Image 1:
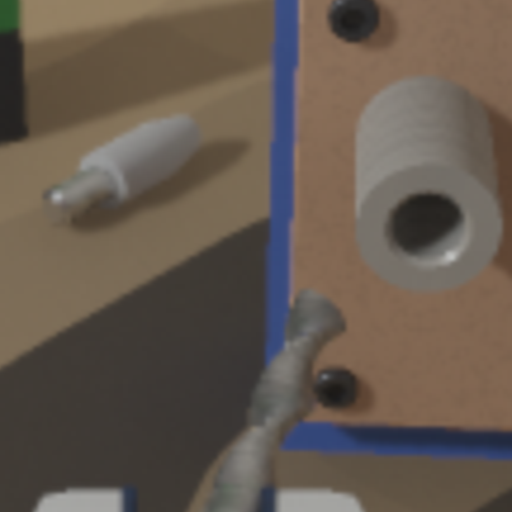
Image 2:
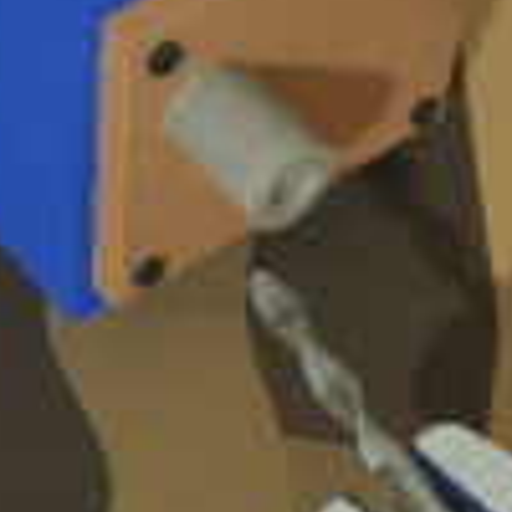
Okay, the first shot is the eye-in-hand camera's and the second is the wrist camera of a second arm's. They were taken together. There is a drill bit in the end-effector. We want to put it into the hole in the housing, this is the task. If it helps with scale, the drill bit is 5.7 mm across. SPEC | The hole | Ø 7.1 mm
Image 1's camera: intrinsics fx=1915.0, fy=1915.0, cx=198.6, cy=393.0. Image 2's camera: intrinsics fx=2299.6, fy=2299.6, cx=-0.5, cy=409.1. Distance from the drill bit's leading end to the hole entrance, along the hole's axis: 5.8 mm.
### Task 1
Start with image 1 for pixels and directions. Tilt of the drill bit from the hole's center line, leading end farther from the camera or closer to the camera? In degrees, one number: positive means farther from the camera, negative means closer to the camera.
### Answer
1
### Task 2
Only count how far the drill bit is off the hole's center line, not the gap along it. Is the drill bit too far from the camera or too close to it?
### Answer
Too far from the camera, by 5.3 mm.
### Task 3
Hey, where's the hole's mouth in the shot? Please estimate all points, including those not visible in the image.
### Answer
(428, 229)
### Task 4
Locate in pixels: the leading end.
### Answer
(322, 309)
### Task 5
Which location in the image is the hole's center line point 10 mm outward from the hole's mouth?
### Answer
(431, 282)
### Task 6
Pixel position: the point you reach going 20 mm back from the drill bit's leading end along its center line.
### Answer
(275, 422)
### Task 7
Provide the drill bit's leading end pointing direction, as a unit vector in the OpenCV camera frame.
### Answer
[0.26, -0.53, 0.81]
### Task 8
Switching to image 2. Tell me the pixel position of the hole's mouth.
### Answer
(294, 189)
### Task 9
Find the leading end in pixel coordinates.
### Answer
(261, 279)
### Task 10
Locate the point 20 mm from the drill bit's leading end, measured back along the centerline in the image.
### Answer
(337, 388)
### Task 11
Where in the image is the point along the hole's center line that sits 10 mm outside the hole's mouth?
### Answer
(343, 236)
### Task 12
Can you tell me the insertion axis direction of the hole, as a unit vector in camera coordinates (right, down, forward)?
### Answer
[-0.58, -0.66, 0.47]
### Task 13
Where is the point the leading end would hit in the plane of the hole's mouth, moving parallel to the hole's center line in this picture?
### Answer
(233, 251)
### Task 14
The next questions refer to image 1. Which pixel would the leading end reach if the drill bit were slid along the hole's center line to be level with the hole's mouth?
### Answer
(323, 278)
